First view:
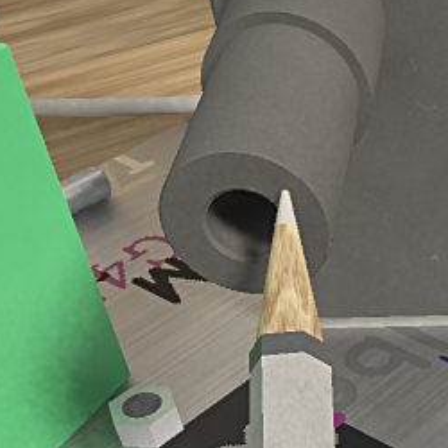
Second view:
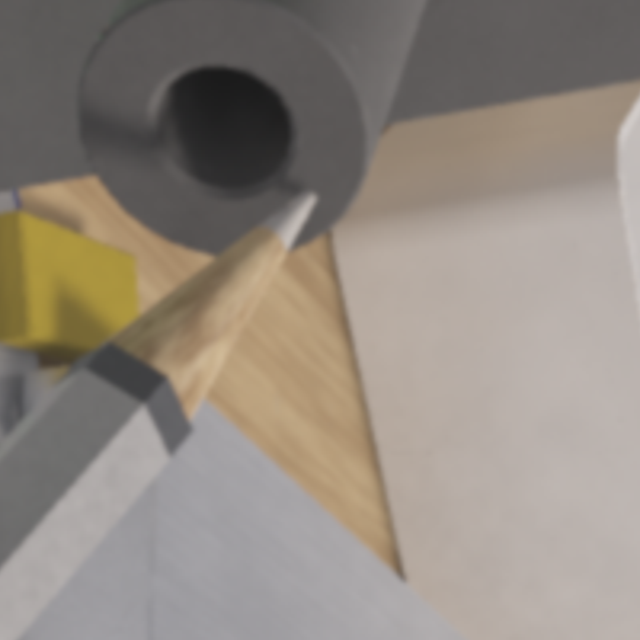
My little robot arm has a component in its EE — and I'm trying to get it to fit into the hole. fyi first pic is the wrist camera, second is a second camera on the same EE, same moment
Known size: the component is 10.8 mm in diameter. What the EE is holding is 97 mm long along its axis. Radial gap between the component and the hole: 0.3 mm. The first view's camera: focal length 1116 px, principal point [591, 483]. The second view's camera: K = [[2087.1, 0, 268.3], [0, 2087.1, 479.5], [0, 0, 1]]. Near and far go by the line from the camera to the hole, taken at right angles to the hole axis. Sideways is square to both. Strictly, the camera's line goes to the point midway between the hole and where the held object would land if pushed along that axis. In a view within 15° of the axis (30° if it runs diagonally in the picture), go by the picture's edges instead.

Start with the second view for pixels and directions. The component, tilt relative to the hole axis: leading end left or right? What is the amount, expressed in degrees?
16° right
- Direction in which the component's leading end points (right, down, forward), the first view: [-0.12, -0.93, 0.36]
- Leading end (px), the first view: [285, 192]
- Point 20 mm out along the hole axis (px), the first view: [220, 308]
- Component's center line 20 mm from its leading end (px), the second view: [174, 350]
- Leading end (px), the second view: [310, 195]
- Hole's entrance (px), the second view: [221, 132]
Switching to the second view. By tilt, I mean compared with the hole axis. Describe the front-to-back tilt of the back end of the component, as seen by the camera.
Leaning away from the camera
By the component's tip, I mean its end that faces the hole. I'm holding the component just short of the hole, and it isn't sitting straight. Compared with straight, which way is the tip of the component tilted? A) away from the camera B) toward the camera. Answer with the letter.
B
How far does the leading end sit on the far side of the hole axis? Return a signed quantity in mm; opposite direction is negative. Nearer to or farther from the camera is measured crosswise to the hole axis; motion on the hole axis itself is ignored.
2
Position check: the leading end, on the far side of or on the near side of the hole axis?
Far side
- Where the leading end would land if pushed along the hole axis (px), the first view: [285, 191]
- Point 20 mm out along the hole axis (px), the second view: [161, 263]
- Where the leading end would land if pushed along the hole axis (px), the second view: [310, 193]
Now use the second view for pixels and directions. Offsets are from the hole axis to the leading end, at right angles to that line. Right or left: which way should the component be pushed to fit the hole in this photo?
It should be pushed to the left.
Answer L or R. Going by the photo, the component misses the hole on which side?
R
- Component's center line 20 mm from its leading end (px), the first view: [288, 314]
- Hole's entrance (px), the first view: [246, 226]
